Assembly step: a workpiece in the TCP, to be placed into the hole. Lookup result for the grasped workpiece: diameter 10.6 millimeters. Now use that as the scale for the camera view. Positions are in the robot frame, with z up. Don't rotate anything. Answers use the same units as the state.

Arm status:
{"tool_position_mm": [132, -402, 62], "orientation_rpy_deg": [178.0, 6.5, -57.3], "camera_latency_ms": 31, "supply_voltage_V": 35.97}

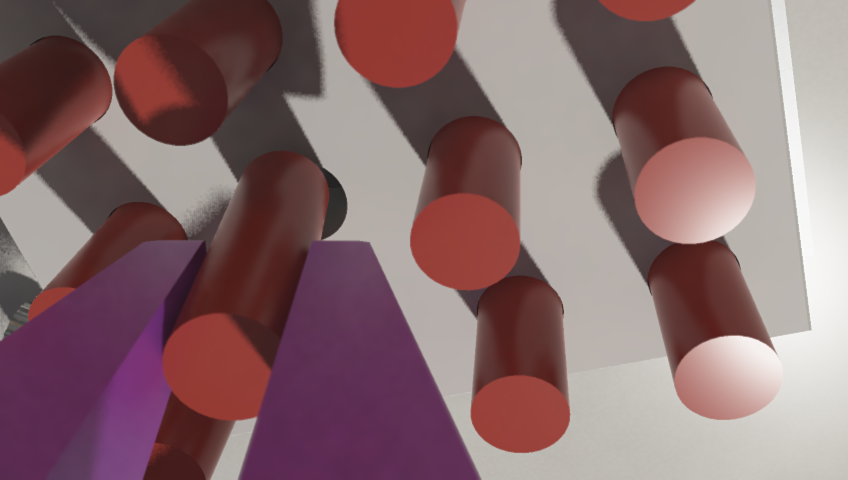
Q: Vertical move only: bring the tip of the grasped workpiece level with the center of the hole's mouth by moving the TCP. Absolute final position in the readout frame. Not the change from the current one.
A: [132, -402, 60]
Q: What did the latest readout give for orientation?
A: [178.0, 6.5, -57.3]
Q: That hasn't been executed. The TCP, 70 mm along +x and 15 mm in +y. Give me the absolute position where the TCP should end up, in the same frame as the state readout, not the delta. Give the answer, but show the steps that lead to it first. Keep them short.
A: Now at [132, -402, 62]
Move by [70, 15, 0]
x: 132 + 70 = 202
y: -402 + 15 = -387
z: 62 + 0 = 62
Answer: [202, -387, 62]
